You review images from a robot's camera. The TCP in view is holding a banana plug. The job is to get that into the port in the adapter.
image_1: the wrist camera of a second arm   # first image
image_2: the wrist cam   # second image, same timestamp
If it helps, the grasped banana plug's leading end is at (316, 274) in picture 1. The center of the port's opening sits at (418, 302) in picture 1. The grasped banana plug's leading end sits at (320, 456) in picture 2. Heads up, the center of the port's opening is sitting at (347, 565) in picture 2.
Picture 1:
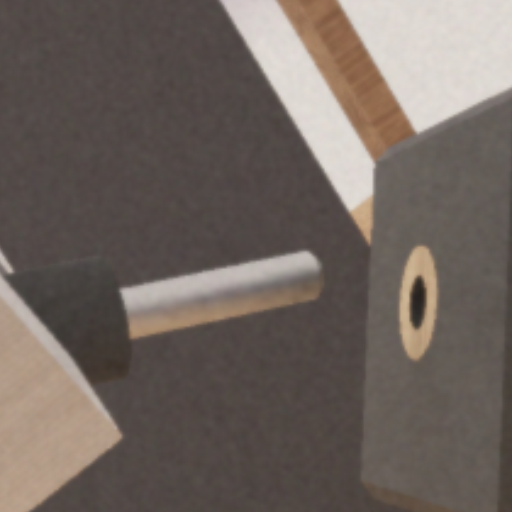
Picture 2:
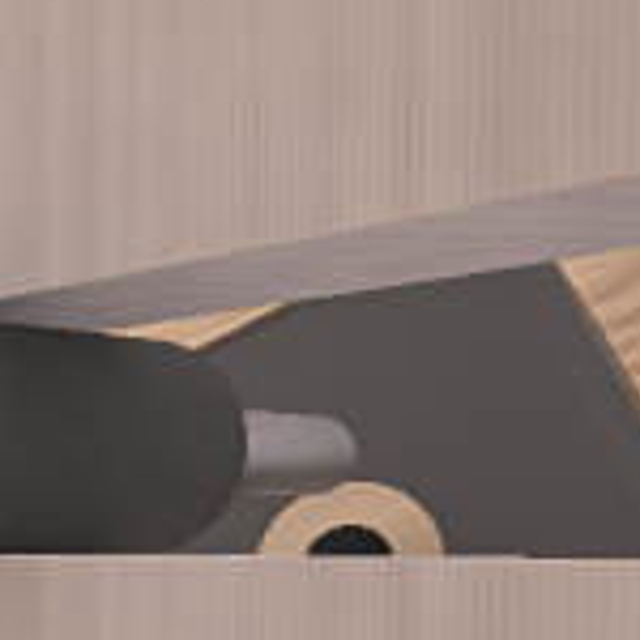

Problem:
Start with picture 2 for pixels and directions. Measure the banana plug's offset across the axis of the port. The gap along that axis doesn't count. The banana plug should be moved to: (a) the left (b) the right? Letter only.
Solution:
a
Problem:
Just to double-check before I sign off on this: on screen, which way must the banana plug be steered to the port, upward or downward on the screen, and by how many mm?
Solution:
Downward, 3.5 mm
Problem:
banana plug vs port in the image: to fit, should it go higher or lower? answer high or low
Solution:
low
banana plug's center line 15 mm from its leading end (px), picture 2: (173, 448)
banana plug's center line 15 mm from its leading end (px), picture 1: (145, 309)
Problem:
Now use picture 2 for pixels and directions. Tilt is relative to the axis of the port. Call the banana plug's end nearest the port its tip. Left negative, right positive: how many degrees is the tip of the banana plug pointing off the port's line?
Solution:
11°
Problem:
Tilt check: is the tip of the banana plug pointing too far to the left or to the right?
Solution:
right
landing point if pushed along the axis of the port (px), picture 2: (363, 498)
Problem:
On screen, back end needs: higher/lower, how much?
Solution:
Higher, 13°
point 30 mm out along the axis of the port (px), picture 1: (46, 286)
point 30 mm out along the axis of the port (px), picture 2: (148, 389)
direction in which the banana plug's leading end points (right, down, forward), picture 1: [0.95, -0.21, 0.25]
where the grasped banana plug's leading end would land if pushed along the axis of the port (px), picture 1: (407, 278)
